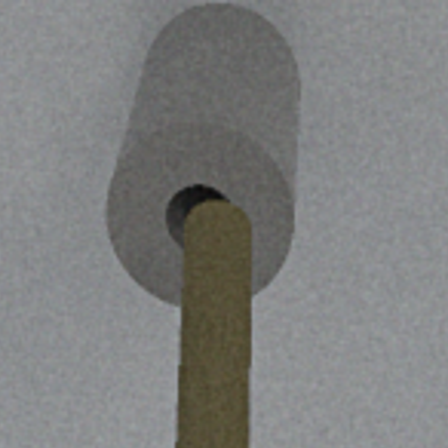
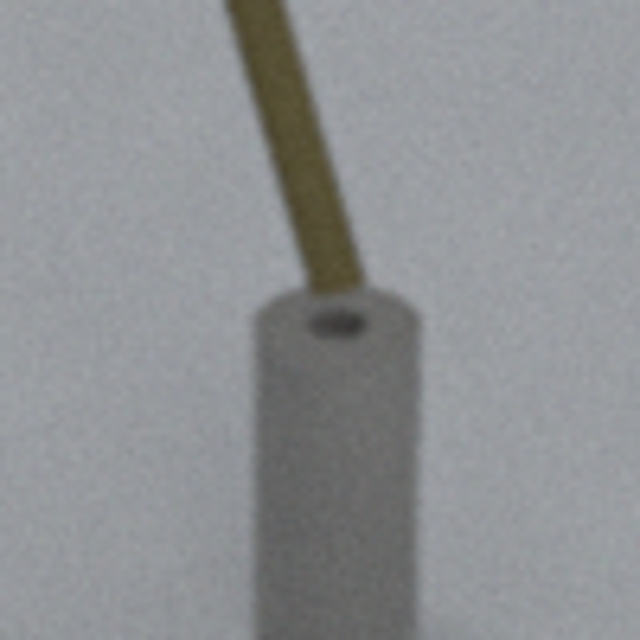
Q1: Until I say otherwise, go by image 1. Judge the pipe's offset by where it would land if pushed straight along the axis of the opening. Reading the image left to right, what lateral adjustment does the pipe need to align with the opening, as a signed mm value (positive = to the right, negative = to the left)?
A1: -2.0 mm
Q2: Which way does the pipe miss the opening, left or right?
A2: right
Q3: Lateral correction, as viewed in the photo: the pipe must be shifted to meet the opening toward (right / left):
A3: Left
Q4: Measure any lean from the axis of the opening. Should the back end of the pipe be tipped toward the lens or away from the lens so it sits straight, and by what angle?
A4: Toward the lens, 18°
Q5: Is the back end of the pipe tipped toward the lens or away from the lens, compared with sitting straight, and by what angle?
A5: Away from the lens, 18°
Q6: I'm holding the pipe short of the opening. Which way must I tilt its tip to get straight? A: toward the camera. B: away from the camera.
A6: B
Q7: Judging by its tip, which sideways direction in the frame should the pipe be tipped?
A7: Right
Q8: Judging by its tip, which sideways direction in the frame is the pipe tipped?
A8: Left
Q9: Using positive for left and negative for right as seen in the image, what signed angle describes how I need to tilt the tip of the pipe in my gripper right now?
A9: -5°
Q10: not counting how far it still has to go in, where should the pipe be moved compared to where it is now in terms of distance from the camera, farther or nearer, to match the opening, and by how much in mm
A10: farther, 2.0 mm
